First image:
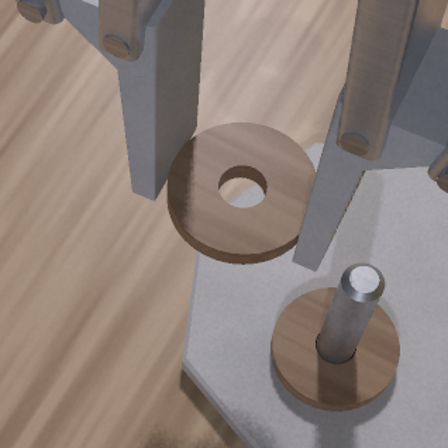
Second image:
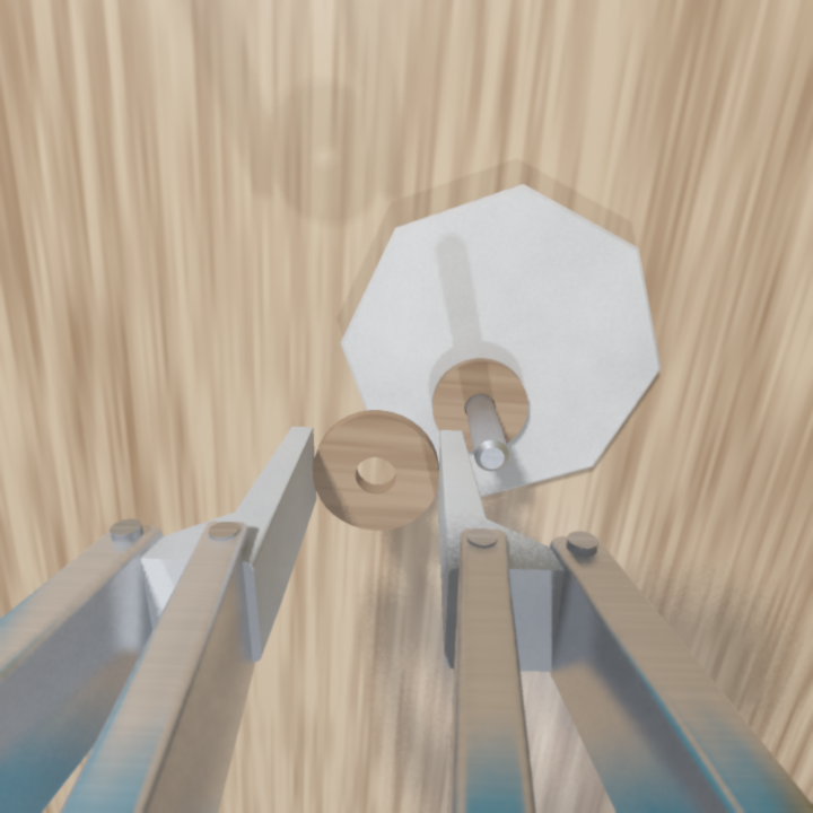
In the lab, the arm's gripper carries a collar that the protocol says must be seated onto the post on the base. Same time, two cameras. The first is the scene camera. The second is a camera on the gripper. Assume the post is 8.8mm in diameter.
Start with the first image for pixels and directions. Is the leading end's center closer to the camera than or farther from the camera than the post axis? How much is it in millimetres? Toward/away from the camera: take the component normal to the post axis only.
Farther, 5.8 mm

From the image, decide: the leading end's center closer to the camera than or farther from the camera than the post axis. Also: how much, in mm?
Farther, 5.8 mm

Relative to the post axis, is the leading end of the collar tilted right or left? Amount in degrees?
0°

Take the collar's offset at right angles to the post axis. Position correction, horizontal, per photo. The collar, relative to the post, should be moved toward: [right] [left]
Right

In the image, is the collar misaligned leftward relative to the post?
Yes
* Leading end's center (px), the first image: (241,198)
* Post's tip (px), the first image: (364,279)
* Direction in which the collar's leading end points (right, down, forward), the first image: [0.02, 0.38, 0.93]
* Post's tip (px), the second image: (492,458)
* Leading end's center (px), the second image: (377,466)
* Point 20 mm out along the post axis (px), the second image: (502,498)
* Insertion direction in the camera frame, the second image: [0.03, -0.36, 0.93]
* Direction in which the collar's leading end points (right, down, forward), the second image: [0.03, -0.36, 0.93]
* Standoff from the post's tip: 8.5 mm
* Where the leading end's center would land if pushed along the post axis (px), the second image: (379,451)
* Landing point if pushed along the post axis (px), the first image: (237,219)

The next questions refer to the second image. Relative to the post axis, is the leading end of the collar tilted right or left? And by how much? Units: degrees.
0°
